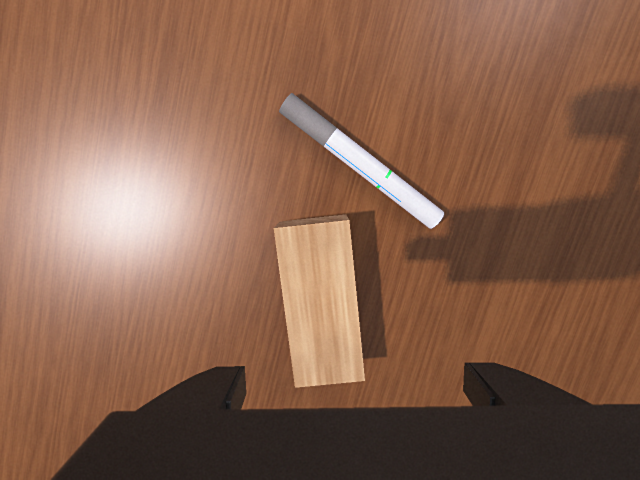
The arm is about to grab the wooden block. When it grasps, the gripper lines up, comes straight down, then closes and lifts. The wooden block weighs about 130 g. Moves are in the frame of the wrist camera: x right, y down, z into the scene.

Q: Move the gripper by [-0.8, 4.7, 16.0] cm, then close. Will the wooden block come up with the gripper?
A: Yes

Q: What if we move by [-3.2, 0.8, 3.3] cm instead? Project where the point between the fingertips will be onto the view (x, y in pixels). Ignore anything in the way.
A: [275, 368]

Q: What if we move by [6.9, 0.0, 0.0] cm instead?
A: [544, 378]

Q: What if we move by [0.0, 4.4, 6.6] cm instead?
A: [343, 414]

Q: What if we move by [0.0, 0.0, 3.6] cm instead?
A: [347, 348]

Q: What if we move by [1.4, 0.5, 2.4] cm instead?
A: [381, 369]

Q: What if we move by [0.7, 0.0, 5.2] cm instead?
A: [358, 339]

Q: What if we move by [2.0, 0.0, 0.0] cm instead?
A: [408, 378]

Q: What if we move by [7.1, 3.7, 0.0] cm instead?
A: [550, 479]
